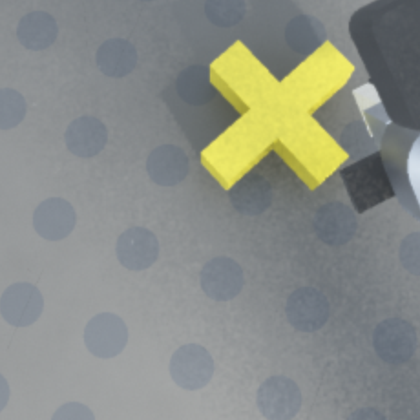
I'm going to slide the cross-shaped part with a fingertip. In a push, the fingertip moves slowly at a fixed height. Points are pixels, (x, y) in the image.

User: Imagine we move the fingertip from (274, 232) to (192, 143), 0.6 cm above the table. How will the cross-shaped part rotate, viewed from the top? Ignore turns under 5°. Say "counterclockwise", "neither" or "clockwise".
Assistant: clockwise
